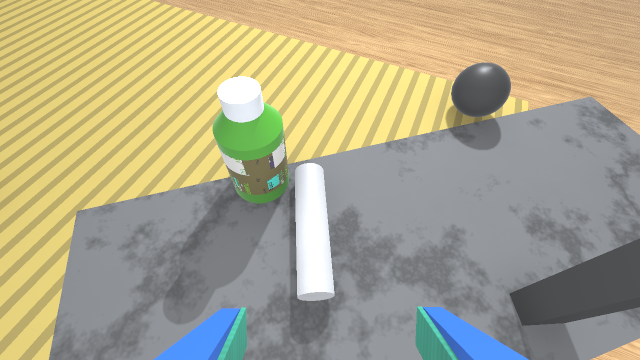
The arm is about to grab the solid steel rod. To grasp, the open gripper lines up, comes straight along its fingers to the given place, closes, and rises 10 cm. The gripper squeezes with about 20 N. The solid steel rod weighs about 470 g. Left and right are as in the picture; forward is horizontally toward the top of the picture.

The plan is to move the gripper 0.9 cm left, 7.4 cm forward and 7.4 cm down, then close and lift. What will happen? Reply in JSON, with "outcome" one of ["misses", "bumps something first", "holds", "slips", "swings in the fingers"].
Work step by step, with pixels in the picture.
Open fingertips: (267, 230) and (356, 230)
Their height above the table: 2.7 cm
Way in: clear.
The fingers overlap it by 0.6 cm from their tips.
They meet a corner or a slope.
That's too steep for friction to hold.
Answer: {"outcome": "slips"}

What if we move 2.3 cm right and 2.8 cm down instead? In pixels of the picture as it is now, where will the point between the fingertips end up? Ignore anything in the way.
(377, 334)

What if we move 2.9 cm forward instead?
(330, 255)

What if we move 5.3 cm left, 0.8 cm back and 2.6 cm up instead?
(163, 340)

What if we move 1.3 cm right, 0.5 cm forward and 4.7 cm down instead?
(351, 327)

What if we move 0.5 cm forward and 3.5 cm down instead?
(327, 324)

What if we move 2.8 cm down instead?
(328, 334)

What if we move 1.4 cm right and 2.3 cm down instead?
(359, 333)

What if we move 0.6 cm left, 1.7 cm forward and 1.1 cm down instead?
(316, 288)
